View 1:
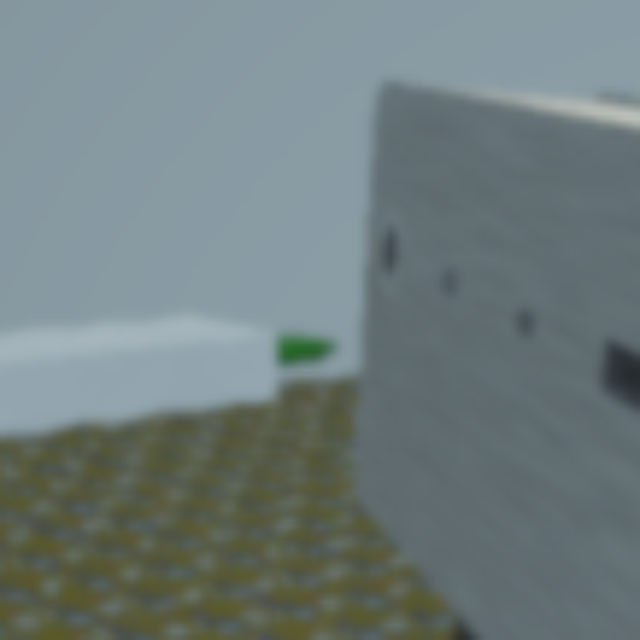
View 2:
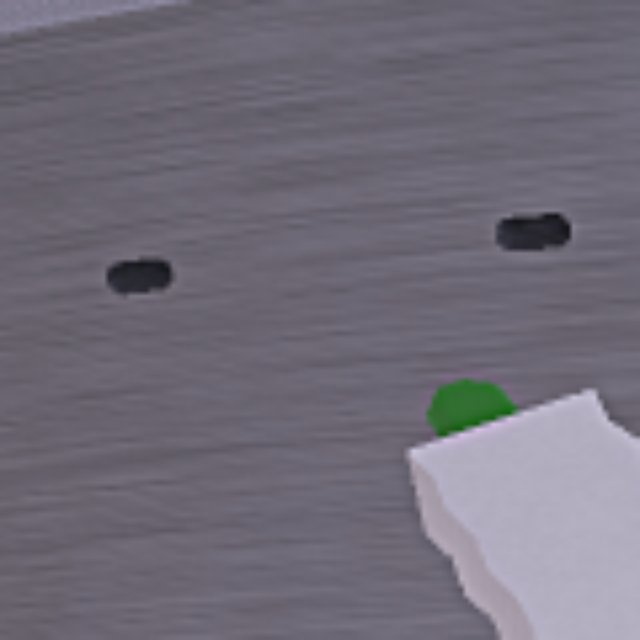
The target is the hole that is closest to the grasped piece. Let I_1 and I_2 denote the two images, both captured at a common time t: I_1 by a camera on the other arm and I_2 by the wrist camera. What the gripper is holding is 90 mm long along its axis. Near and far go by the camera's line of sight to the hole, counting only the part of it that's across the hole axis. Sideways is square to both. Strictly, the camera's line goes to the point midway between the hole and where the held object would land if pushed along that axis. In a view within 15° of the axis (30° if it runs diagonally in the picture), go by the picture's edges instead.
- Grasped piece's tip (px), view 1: [328, 345]
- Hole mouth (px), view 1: [525, 322]
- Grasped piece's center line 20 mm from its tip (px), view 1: [166, 363]
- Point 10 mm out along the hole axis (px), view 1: [431, 316]
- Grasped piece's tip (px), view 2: [453, 389]
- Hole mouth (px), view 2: [533, 232]
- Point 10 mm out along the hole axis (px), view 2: [502, 282]
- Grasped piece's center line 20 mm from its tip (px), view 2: [546, 510]
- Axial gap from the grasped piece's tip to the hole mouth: 20.0 mm
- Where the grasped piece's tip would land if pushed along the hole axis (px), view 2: [519, 280]
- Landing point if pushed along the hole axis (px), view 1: [518, 356]
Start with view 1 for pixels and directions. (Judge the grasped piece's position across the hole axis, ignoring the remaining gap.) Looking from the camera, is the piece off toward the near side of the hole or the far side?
Far side
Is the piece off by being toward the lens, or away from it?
Away from the lens, 2.2 mm.
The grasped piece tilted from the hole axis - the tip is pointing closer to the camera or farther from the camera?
Farther
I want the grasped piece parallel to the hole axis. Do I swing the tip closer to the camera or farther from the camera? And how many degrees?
31° closer
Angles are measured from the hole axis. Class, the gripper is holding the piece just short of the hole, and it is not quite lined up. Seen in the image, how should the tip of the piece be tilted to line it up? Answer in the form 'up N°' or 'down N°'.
down 7°
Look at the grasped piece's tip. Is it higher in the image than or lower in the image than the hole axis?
Lower
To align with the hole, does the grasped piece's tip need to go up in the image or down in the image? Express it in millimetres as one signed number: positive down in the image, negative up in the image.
-3.7
